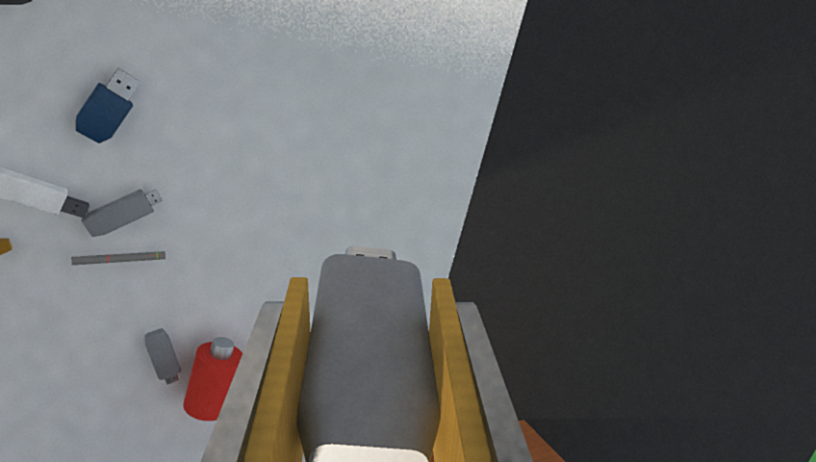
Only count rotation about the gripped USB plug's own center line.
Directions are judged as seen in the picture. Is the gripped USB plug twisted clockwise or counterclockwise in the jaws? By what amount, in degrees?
Clockwise, 6°
